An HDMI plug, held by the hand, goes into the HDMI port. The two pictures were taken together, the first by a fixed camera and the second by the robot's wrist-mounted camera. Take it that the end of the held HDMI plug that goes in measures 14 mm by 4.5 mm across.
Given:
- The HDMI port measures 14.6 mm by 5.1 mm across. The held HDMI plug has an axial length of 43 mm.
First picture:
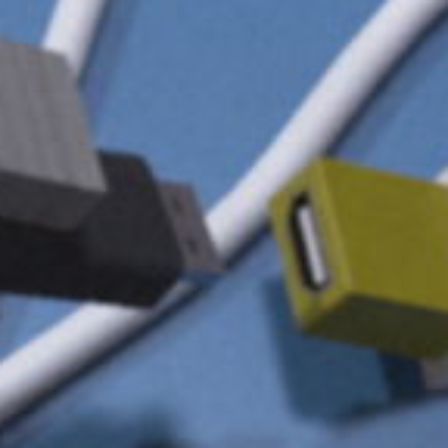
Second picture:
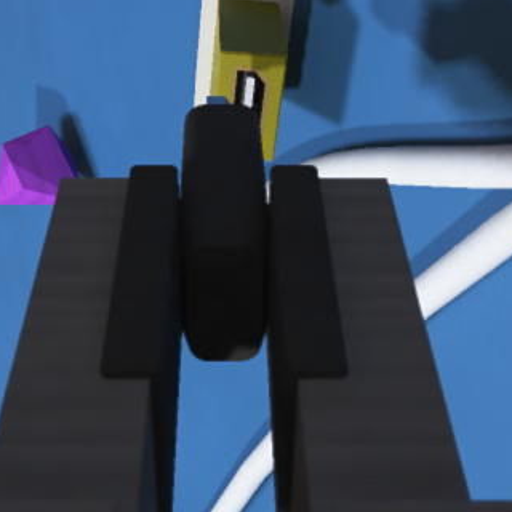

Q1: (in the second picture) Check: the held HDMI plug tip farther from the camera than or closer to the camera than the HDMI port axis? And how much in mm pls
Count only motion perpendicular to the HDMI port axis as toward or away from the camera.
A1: 7.7 mm closer
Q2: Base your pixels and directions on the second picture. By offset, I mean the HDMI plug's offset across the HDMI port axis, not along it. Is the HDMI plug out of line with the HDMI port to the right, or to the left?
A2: left
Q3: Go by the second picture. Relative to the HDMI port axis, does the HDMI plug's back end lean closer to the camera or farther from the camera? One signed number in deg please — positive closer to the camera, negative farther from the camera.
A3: 5
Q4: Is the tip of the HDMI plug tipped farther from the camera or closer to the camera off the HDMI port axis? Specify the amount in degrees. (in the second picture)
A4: 5 degrees farther
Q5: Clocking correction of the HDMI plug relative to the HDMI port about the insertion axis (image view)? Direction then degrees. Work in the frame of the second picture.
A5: CW 5 deg
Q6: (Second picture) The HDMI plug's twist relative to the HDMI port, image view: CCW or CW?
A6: CCW
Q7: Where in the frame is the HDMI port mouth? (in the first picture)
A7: [306, 244]
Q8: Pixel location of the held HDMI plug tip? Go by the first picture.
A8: [200, 239]
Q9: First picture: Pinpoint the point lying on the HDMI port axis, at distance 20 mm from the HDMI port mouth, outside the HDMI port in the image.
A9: [183, 218]
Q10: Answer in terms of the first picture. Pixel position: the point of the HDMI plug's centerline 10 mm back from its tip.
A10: [138, 231]
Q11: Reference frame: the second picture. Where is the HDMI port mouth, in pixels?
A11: [247, 108]
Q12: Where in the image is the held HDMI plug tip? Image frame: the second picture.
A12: [221, 138]
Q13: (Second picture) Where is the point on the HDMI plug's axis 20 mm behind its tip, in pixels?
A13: [222, 203]
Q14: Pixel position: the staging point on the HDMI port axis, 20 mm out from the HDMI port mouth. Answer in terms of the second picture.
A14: [252, 170]
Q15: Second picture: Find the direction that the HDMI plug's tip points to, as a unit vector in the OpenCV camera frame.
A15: [-0.01, -0.48, 0.88]
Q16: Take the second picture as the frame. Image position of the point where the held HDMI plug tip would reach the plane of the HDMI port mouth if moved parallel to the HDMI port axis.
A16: [219, 70]
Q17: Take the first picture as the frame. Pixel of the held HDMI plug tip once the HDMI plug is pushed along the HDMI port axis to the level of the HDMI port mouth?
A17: [343, 269]
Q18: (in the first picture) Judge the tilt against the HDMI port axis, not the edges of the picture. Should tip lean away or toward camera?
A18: toward
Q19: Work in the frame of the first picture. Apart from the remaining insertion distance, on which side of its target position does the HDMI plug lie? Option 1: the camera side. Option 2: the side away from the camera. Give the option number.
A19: 1
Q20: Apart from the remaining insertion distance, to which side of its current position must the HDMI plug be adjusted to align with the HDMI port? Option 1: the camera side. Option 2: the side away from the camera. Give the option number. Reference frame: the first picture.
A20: 2
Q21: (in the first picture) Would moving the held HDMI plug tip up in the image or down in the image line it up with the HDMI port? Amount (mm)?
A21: 2.2 mm up
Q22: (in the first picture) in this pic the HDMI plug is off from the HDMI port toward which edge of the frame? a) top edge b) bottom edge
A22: b
